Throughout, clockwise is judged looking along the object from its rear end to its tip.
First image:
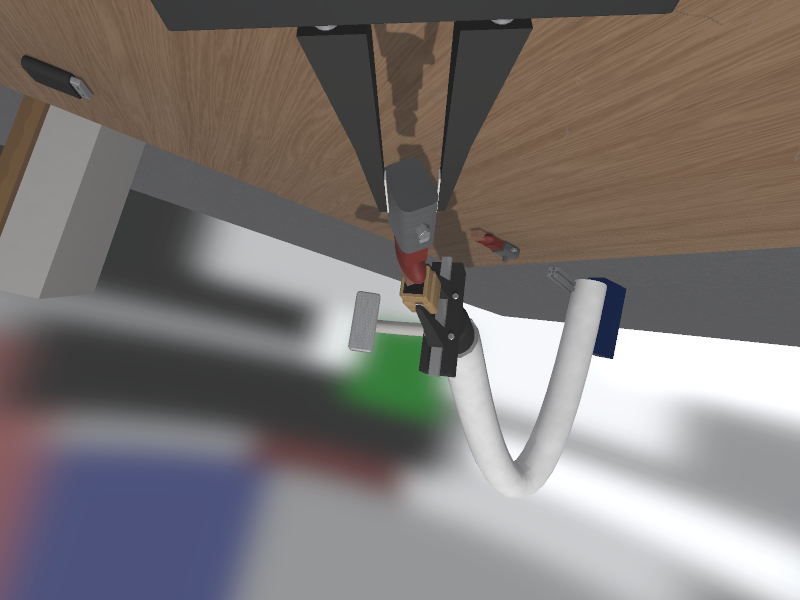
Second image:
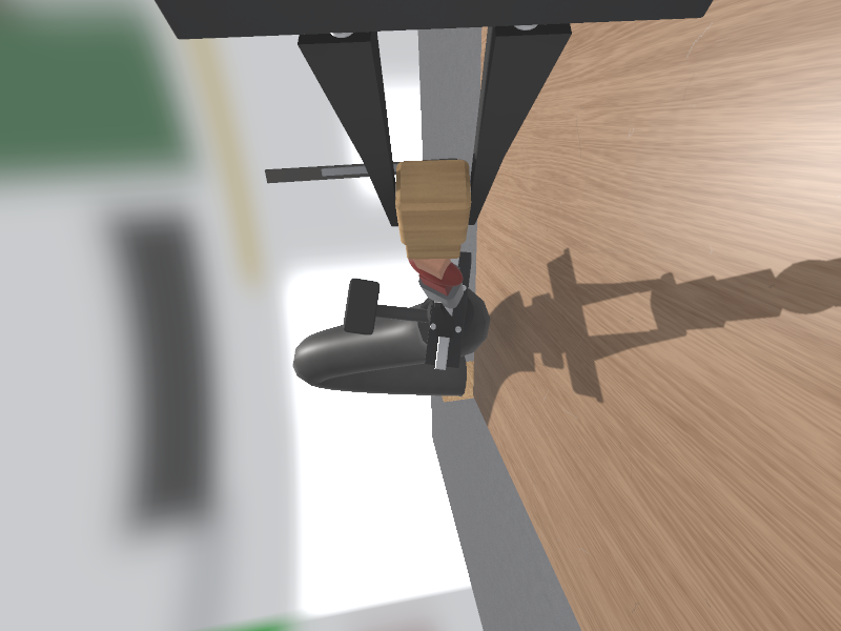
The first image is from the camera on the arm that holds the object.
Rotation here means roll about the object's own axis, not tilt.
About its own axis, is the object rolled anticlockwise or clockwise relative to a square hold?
Anticlockwise
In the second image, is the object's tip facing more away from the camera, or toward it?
Toward
